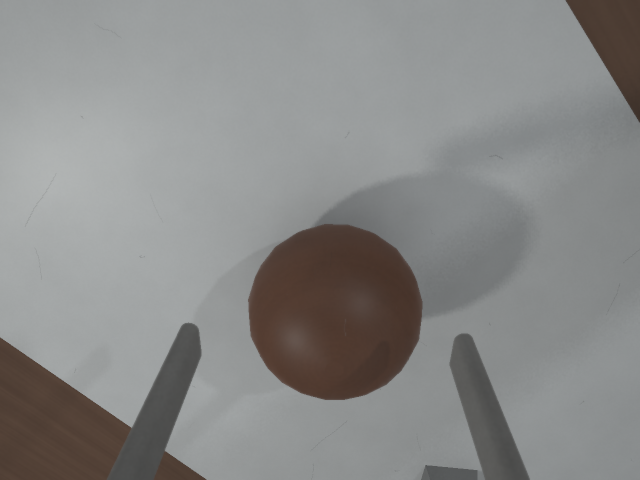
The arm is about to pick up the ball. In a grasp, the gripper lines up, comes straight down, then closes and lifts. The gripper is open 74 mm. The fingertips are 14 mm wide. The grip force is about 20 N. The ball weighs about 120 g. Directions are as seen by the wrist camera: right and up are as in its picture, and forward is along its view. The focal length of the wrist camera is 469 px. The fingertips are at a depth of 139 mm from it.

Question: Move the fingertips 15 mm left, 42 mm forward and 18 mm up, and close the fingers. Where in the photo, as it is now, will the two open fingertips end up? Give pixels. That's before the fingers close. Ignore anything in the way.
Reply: (189, 269) and (381, 276)

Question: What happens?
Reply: A finger hits the ball on the way in.
